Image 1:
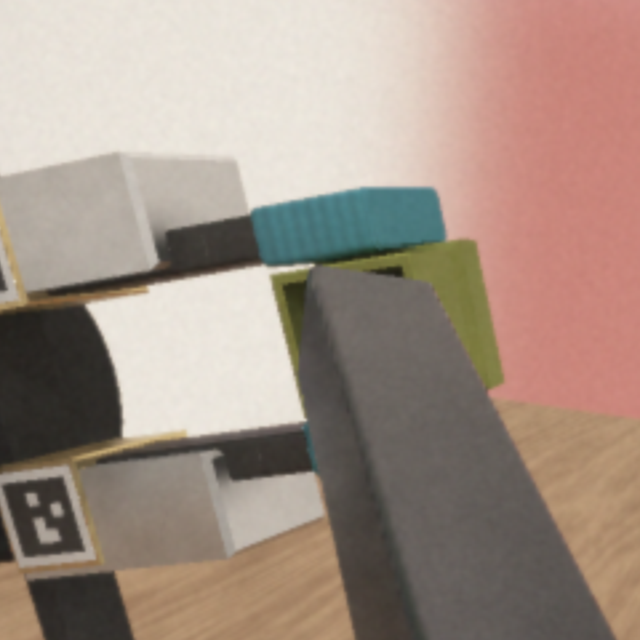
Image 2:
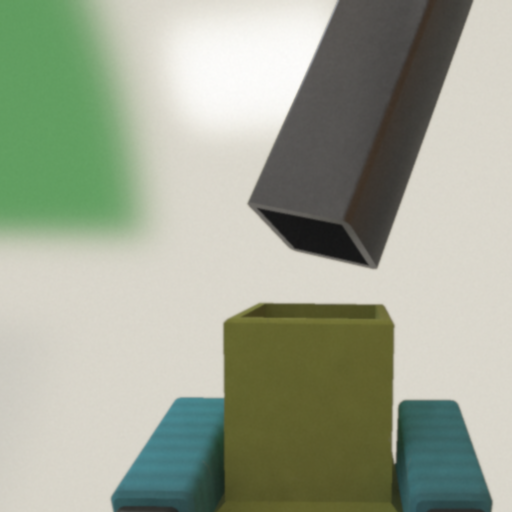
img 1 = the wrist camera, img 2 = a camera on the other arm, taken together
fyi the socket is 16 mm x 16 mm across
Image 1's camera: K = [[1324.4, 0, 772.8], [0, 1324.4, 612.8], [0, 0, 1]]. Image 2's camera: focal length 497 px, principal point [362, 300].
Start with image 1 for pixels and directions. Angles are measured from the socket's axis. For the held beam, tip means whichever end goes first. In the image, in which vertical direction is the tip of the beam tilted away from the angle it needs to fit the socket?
Up

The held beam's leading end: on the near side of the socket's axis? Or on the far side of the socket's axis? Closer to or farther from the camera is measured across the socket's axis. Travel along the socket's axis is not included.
near side

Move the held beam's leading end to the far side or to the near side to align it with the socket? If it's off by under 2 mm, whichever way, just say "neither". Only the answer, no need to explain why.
far side

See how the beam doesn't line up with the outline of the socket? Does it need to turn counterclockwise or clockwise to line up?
counterclockwise

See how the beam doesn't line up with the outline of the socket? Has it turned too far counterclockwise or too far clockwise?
clockwise

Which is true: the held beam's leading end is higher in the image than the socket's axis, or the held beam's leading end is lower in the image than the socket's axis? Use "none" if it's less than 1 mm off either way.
none

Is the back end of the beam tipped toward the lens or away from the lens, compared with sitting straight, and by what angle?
Toward the lens, 18.8°

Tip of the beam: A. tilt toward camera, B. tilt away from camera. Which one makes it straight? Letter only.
A

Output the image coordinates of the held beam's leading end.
[365, 332]

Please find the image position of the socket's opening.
[355, 336]

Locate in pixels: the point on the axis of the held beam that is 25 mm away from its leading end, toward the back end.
[392, 407]

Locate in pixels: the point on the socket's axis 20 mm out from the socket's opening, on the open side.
[303, 347]

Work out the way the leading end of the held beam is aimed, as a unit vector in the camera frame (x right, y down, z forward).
[-0.36, -0.50, 0.79]

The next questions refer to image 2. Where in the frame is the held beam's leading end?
[315, 238]

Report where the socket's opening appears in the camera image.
[316, 310]

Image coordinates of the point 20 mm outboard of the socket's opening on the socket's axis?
[316, 152]

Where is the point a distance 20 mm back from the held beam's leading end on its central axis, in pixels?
[363, 117]

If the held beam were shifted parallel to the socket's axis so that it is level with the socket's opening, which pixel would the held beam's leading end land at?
[315, 306]

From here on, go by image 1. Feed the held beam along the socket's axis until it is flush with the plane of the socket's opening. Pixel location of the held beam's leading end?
[387, 328]

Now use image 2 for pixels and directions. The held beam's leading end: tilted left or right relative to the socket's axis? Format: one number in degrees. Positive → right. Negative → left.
-20.3

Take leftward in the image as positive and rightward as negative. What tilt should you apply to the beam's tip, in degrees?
-20.3°
